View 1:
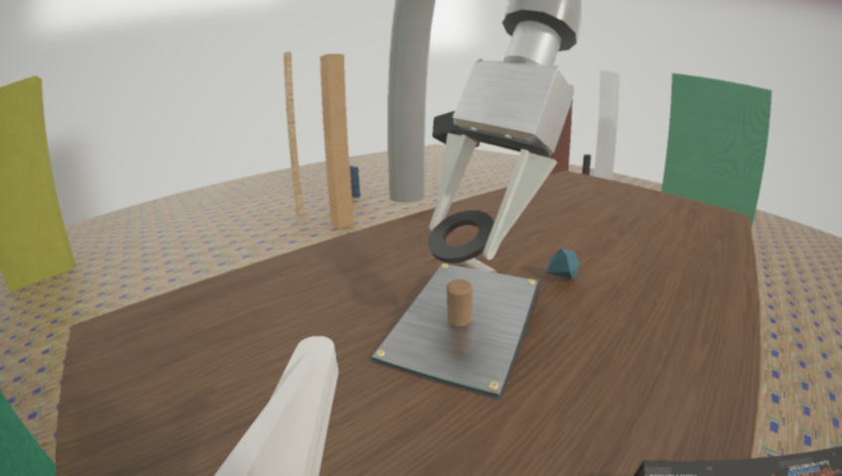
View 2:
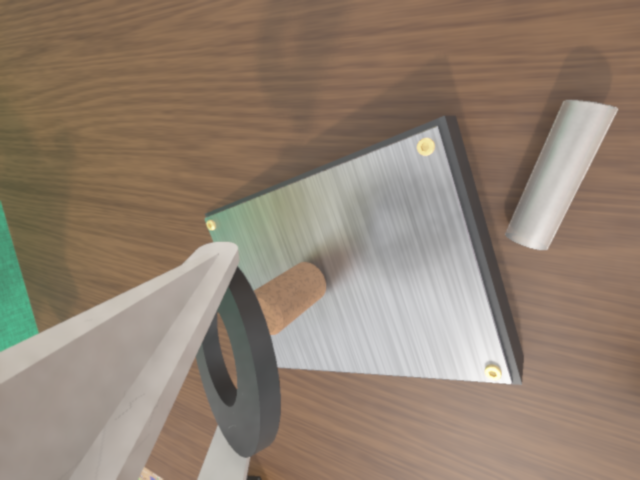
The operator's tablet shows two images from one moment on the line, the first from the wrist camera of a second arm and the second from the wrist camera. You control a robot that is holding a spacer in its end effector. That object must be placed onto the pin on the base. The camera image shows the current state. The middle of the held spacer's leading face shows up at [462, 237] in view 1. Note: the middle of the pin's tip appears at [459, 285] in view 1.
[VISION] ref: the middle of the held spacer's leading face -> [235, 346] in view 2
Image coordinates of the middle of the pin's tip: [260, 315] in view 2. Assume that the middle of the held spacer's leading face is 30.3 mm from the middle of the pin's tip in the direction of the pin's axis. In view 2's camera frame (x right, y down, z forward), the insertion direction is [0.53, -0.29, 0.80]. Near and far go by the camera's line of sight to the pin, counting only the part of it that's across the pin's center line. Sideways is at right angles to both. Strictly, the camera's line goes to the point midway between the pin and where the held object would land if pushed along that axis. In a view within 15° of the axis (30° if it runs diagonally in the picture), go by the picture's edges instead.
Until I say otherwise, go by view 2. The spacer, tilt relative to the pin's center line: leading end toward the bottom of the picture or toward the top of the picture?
Down

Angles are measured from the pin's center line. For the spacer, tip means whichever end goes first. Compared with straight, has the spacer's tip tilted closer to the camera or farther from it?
Closer to the camera.

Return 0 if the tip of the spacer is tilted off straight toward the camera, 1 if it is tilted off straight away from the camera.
0

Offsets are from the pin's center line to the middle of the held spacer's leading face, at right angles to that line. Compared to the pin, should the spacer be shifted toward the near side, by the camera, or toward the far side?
Toward the far side, 22.8 mm.

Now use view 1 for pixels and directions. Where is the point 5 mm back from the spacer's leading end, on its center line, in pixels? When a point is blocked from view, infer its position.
[460, 233]

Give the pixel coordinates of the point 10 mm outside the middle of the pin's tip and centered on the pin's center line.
[459, 274]

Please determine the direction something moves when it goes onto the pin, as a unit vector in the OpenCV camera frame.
[0.07, 0.87, 0.48]

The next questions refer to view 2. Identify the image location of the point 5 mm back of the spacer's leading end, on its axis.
[218, 352]

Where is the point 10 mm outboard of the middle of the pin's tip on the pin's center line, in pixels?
[243, 327]

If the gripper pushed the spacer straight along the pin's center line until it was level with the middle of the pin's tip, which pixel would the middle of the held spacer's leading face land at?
[295, 301]

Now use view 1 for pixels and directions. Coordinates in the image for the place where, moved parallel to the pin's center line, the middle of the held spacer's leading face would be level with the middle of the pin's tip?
[463, 269]
